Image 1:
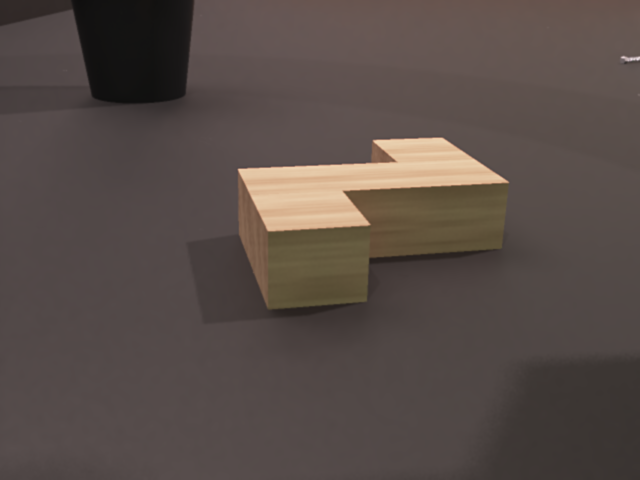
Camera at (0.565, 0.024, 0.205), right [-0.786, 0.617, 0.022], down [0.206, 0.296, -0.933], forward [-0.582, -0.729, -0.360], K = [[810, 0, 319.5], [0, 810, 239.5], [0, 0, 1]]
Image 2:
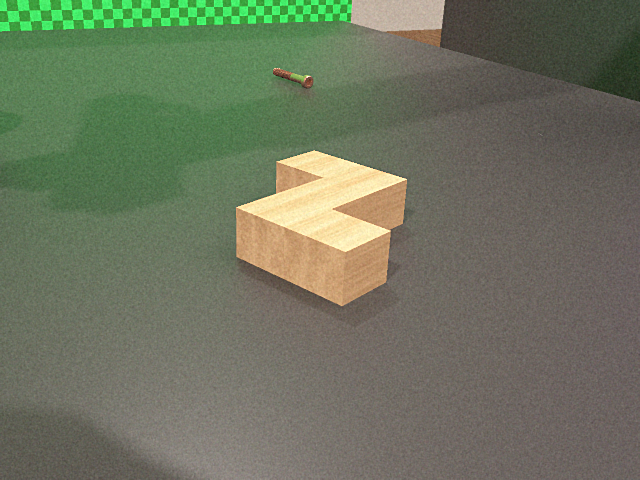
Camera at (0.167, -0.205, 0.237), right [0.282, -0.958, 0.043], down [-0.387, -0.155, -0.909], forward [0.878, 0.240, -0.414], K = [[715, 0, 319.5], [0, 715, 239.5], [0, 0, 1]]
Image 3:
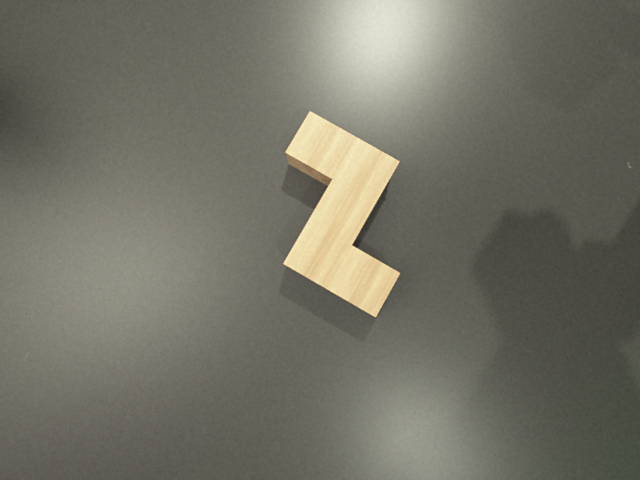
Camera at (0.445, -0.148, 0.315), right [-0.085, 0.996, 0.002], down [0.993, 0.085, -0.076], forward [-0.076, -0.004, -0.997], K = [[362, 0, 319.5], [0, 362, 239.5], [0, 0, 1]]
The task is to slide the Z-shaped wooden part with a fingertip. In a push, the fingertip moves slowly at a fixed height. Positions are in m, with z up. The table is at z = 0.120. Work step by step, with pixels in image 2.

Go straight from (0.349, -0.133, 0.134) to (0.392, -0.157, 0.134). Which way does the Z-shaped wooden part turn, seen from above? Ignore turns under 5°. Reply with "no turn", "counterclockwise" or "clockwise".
Center of mass: (326, 216)
Path: (247, 280) to (357, 238)
Looking along the push, its line passes 0.028 m right of the center of mass.
Pushing on the right turns it counterclockwise.
Answer: counterclockwise
